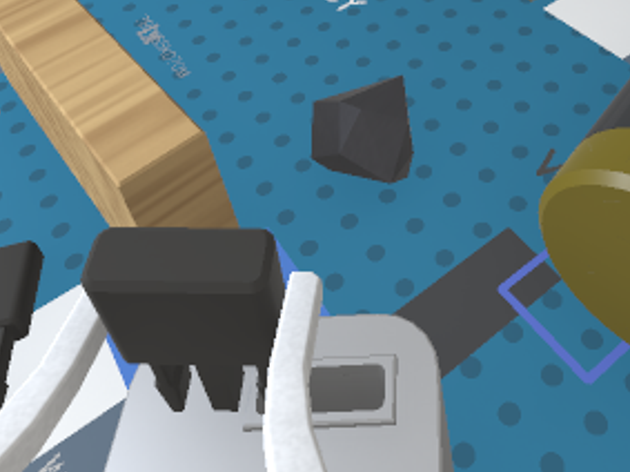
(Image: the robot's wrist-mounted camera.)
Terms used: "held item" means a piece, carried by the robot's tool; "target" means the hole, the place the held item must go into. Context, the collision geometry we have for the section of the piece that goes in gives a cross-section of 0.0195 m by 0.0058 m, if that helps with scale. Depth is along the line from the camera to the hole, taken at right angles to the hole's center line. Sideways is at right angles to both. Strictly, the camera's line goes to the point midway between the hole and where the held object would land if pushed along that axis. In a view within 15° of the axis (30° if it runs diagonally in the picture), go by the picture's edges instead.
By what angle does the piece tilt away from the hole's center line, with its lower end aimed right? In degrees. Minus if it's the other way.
-2.5
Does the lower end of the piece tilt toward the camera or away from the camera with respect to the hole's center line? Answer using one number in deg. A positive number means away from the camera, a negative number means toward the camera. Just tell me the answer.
7.4
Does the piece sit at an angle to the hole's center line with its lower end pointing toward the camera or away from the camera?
away
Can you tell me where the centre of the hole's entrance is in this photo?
(321, 389)
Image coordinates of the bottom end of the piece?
(229, 392)
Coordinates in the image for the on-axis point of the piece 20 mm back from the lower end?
(209, 338)
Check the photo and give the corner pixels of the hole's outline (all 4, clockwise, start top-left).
(261, 369), (385, 363), (384, 409), (253, 415)
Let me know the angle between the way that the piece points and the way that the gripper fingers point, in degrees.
66.5 degrees
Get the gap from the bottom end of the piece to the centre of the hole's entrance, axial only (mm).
1 mm
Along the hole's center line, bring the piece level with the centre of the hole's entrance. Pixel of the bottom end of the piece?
(231, 396)
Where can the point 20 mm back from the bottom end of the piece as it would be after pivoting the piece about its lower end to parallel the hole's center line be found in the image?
(198, 326)
